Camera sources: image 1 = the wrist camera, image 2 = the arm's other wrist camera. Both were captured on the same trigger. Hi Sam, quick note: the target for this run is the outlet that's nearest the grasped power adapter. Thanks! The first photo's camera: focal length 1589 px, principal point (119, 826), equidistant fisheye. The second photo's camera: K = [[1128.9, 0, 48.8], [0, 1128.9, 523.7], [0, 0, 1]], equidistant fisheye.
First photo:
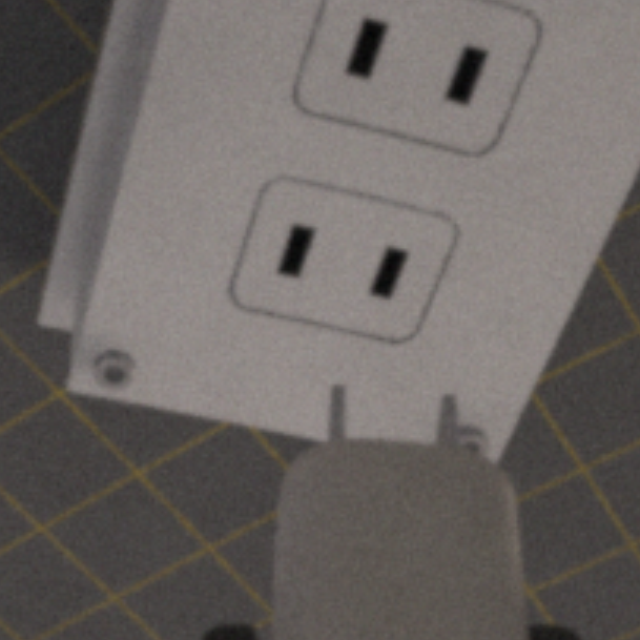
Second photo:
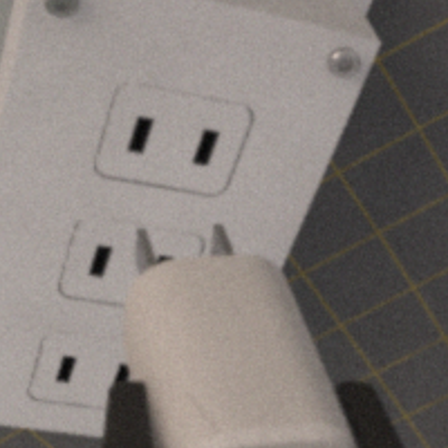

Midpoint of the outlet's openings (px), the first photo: (342, 262)
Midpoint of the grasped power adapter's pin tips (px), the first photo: (391, 408)
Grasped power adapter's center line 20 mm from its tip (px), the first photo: (394, 523)
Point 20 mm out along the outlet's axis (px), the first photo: (356, 349)
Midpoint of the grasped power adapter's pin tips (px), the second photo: (178, 240)
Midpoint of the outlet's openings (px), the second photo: (173, 141)
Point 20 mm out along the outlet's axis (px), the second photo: (188, 202)
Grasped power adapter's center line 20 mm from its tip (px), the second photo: (205, 317)
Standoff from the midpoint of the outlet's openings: 31 mm
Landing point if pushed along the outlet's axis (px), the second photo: (156, 139)
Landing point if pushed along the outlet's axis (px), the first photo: (366, 265)
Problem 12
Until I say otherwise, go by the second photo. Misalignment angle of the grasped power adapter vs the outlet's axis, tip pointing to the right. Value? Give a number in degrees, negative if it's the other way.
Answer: -5
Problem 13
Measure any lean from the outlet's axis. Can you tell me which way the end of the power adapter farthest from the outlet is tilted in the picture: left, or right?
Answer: Right
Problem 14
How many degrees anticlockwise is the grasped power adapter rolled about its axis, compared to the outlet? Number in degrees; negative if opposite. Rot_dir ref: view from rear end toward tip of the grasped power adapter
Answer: 13
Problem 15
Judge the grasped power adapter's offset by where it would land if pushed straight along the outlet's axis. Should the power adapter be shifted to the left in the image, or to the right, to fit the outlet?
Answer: It should be shifted to the right.
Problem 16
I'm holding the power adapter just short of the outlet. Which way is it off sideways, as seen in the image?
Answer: Left.
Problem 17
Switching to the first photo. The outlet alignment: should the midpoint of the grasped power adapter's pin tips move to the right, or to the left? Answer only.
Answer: Left
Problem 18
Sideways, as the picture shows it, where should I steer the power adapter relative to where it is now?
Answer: Further left
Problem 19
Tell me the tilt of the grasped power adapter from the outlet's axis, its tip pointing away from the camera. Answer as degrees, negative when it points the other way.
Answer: 0
